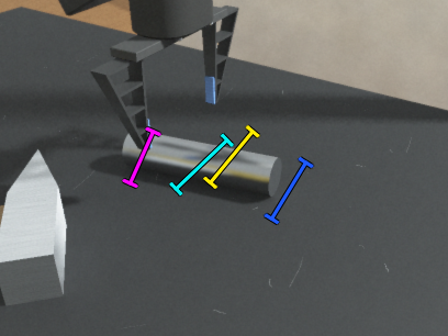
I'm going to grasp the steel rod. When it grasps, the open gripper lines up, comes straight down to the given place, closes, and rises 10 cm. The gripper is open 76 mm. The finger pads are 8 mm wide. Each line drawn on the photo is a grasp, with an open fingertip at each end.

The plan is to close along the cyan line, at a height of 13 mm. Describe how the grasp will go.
It's held firmly, and lifts cleanly.
